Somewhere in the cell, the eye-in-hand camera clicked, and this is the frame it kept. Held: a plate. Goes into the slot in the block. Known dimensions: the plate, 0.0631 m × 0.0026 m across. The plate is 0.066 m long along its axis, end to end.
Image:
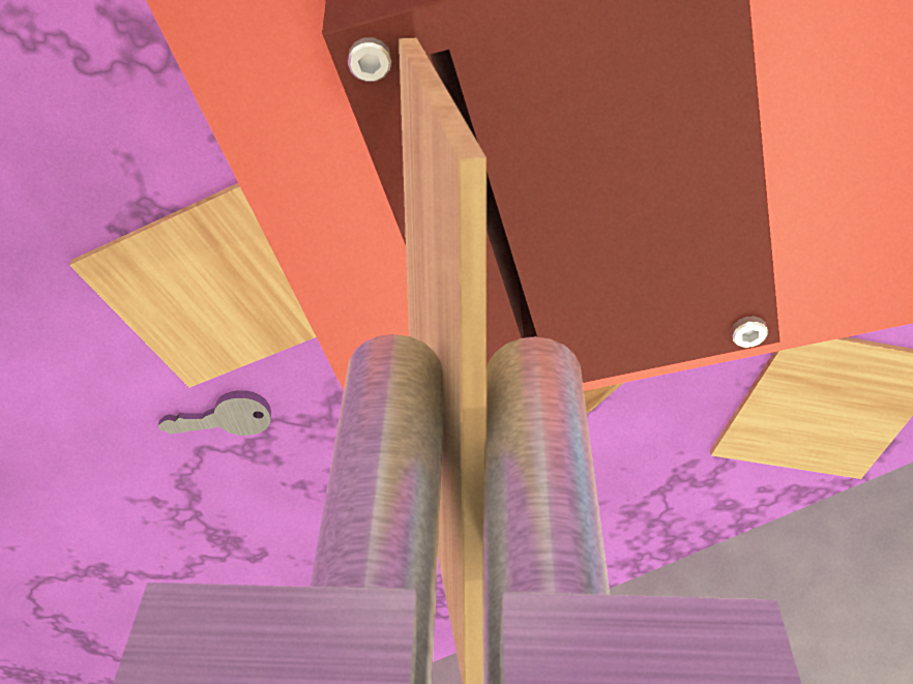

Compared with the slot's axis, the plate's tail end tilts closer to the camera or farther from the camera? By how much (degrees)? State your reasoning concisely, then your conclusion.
Leading end at (413, 243)
50 mm back along its center line: (453, 386)
If it were straight, that would be at (414, 493)
The difference has a component of 86.7 px closer to the camera
At about 5.44 px/mm, that's 86.7 / 5.44 = 15.9 mm
Its tail end leans asin(15.9 / 50) = 19° that way, so its leading end points farther from the camera
=> Closer, 19 degrees

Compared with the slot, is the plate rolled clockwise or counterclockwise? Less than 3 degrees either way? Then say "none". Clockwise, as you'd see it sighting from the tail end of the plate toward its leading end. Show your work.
Across its leading end, its midline runs from (405, 244) to (421, 243)
Matched to the slot, that would run from (406, 246) to (421, 241)
So it's rolled about 16° clockwise
=> Clockwise

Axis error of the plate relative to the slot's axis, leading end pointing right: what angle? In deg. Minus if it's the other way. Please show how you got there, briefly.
Leading end at (413, 243)
50 mm back along its center line: (453, 386)
If it were straight, that would be at (414, 493)
The difference has a component of 46.3 px right
At about 8.25 px/mm, that's 46.3 / 8.25 = 5.6 mm
Its tail end leans asin(5.6 / 50) = 6° that way, so its leading end points left
=> -6

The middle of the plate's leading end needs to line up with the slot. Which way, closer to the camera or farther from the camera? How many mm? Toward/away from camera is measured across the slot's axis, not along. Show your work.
Leading end at (413, 243), slot at (491, 218)
Gap along the axis ≈ 10.4 mm
Pushed straight in, it lands at (413, 204)
Its miss has a component of 17.4 px closer to the camera
Scale that way ≈ 4.88 px/mm
Offset = 17.4 / 4.88 = 3.6 mm
=> Farther, 3.6 mm
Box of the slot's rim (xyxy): [429, 48, 540, 350]
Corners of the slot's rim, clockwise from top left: (429, 54), (449, 48), (540, 347), (525, 350)
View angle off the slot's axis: 37 degrees
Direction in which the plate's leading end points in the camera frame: [-0.11, -0.44, 0.89]
